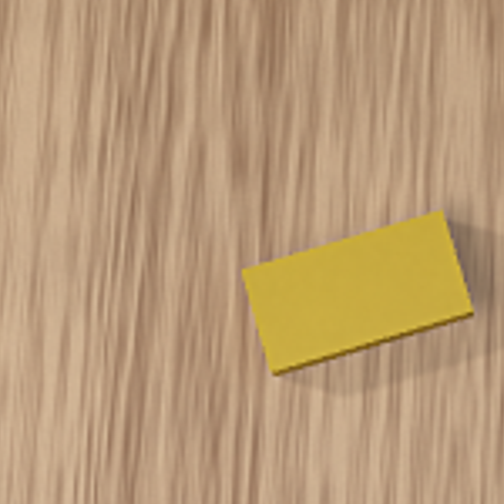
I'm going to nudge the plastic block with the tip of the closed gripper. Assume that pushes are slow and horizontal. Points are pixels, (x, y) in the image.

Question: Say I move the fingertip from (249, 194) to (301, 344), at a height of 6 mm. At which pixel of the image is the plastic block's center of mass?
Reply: (358, 293)

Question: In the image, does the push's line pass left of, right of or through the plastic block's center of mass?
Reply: Left of it

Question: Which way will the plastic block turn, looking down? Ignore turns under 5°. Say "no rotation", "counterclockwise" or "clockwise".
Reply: counterclockwise
